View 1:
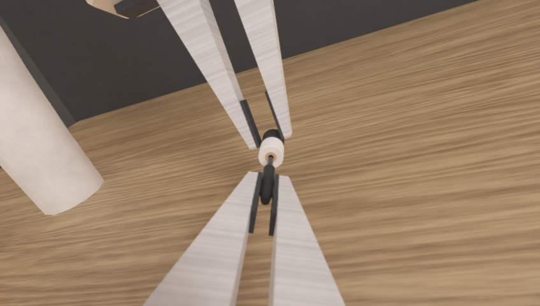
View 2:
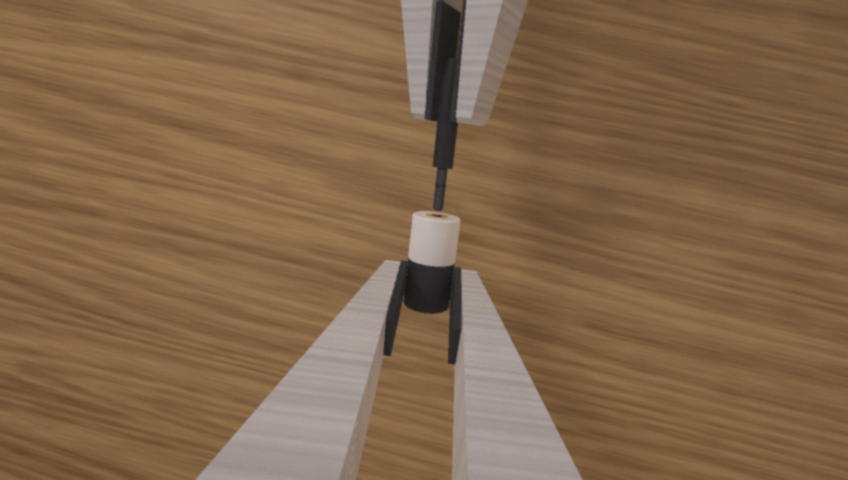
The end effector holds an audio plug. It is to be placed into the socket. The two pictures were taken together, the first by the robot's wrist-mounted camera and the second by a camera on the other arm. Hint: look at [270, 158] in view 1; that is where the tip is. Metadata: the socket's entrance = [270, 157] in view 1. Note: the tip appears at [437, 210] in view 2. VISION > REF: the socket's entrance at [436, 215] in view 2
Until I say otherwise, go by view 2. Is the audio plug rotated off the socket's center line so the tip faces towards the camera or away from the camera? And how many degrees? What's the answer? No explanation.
0°
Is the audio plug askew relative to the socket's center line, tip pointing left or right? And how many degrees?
Right, 1°
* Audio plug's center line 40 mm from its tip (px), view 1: [266, 193]
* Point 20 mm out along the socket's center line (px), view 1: [268, 172]
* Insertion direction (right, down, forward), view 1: [0.06, -0.41, 0.91]
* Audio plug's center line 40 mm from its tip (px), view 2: [452, 82]
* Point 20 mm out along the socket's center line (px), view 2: [444, 154]
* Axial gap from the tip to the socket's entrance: 2 mm
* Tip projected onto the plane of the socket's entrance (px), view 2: [437, 215]
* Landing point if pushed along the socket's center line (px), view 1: [270, 157]
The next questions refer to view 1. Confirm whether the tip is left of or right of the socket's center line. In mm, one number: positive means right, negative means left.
0
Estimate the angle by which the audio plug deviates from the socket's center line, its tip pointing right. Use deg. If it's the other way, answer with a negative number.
0
